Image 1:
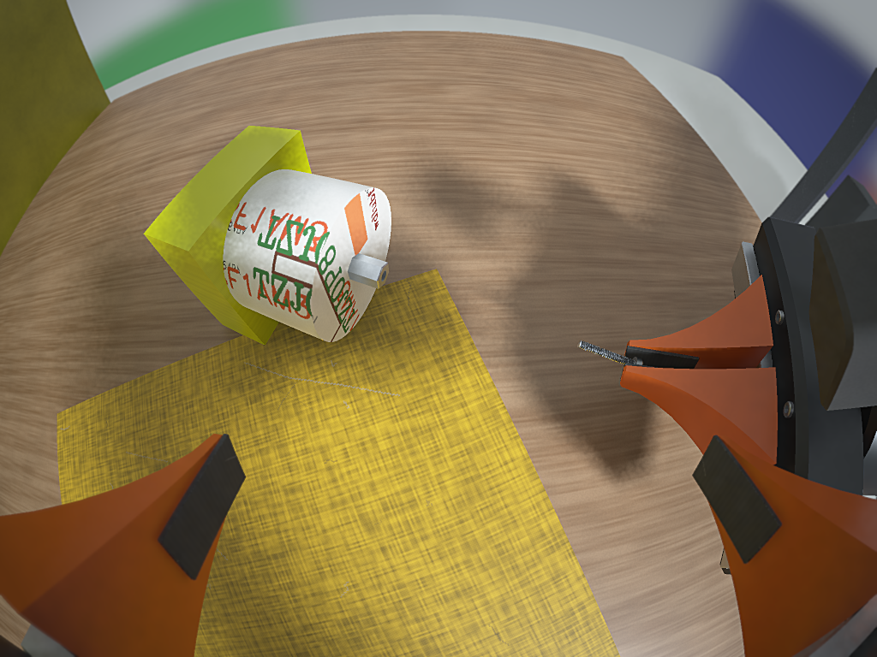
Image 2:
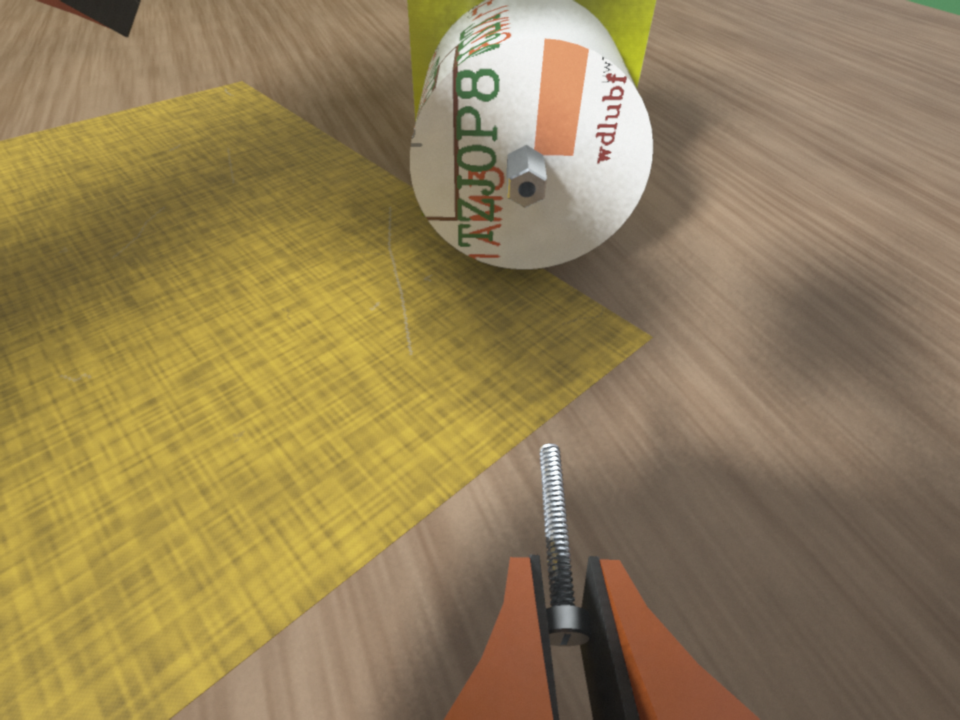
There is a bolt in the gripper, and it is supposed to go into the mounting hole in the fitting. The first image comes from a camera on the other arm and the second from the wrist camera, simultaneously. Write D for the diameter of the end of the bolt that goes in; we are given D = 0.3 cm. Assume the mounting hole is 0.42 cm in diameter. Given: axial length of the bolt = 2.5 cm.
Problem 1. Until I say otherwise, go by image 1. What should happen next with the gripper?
It's lined up and straight, so slide it straight in.
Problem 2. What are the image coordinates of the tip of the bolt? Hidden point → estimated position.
(579, 343)
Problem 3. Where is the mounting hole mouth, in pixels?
(383, 275)
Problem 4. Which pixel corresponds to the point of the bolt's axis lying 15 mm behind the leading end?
(616, 357)
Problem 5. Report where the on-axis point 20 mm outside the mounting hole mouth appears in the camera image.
(435, 293)
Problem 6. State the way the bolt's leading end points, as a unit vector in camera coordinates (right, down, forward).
[-0.93, -0.34, 0.13]
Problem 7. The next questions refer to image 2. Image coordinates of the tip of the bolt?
(549, 448)
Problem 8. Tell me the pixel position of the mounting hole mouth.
(526, 189)
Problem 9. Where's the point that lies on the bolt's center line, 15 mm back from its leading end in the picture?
(558, 551)
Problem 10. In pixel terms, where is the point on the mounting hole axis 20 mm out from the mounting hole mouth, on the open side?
(531, 237)
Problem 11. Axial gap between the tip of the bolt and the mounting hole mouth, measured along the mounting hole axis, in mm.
73.5 mm
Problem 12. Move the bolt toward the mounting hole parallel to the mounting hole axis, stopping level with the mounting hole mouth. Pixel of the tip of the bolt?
(526, 187)
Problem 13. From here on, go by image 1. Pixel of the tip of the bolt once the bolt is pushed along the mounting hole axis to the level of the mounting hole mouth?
(383, 275)
